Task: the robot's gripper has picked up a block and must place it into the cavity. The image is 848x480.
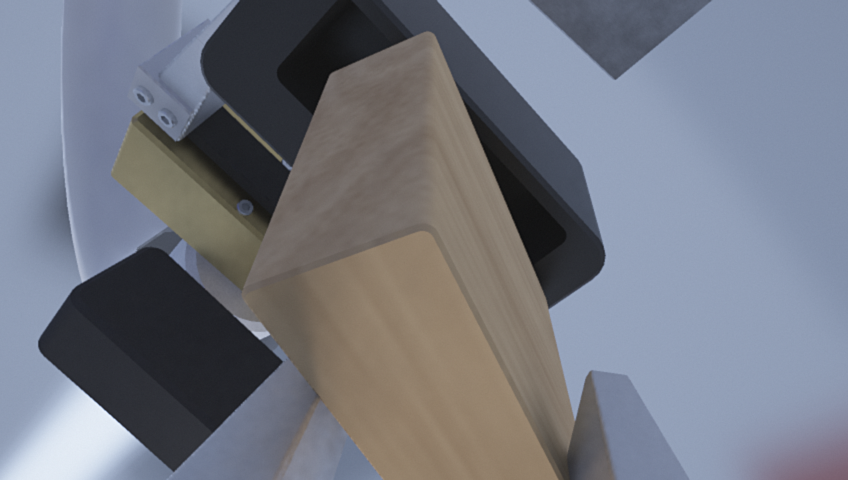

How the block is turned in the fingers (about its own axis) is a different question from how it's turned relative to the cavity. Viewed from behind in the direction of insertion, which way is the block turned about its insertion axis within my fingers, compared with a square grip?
Anticlockwise
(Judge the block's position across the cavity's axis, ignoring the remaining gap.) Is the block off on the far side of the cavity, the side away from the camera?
Yes
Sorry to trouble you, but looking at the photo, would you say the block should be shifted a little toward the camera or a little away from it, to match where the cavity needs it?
toward
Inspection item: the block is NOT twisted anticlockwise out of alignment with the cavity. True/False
True
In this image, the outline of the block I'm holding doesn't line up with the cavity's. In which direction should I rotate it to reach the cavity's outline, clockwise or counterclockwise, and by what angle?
Counterclockwise, 21°.
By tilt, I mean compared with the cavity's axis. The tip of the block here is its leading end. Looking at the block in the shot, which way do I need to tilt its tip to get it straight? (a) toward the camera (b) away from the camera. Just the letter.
b
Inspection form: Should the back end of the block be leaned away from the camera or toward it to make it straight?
The back end should be leaned 6° toward the camera.
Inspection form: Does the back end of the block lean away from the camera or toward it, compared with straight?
The back end leans 6° away from the camera.
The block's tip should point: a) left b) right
b
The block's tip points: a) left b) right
a
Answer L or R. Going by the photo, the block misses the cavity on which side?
R
